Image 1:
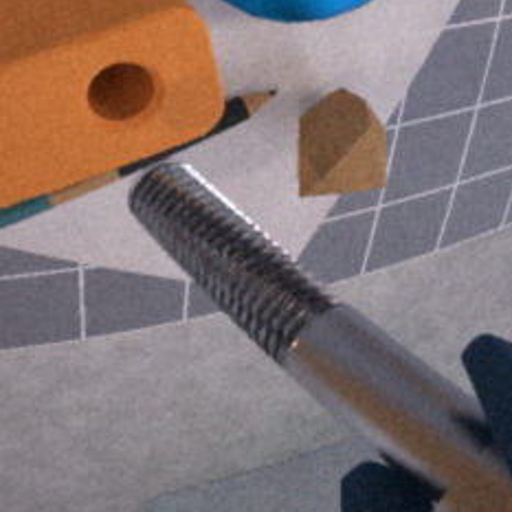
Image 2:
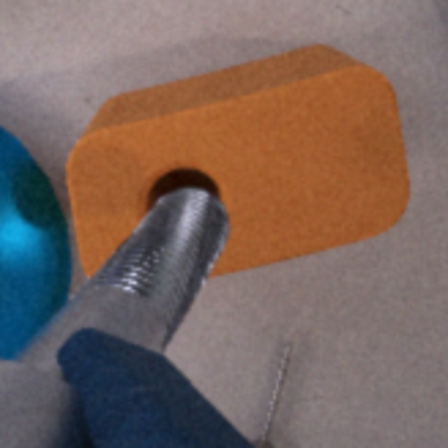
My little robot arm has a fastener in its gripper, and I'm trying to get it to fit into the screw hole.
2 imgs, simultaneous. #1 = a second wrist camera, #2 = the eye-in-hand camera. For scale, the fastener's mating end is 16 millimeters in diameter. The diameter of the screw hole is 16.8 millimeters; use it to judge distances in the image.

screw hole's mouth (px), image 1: (123, 96)
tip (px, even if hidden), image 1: (159, 189)
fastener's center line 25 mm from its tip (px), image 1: (228, 256)
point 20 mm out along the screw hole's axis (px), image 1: (148, 144)
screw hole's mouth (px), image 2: (183, 206)
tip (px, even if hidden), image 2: (190, 226)
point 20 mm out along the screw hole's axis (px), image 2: (182, 230)
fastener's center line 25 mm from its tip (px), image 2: (157, 272)
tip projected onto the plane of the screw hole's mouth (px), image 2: (190, 189)
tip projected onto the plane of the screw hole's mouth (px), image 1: (119, 110)
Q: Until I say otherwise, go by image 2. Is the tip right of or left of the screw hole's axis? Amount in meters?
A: 0.0014 m right
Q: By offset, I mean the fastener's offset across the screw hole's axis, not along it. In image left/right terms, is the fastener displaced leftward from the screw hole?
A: No
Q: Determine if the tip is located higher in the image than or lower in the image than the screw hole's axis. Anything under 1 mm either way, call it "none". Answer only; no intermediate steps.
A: higher
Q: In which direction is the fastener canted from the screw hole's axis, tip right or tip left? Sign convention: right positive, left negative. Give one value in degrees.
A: 12
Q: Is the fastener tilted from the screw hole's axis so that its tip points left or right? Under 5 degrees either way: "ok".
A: right
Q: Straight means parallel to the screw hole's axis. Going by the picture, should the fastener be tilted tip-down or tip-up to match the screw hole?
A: tip-down
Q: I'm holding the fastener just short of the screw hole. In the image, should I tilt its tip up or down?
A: Down
